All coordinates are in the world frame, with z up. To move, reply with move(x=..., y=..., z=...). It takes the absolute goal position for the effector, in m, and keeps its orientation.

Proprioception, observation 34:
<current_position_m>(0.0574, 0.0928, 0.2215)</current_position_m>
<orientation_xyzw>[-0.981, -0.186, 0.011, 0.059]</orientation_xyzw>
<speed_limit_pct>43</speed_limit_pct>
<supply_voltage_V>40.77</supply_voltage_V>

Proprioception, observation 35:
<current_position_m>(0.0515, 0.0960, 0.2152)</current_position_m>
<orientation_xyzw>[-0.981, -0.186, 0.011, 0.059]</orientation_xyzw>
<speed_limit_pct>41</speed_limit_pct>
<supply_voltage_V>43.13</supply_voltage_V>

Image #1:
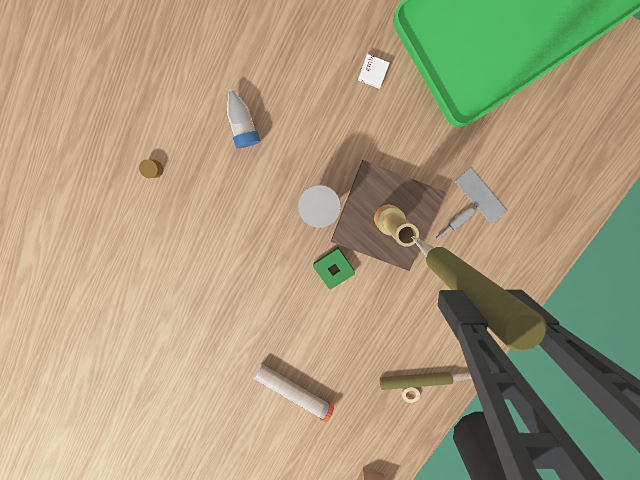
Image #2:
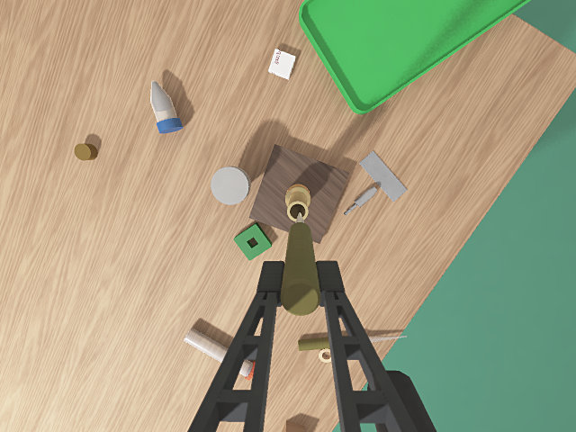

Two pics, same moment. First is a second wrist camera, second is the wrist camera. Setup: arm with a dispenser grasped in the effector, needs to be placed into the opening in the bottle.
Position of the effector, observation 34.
(0.0574, 0.0928, 0.2215)

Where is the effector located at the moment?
(0.0515, 0.0960, 0.2152)
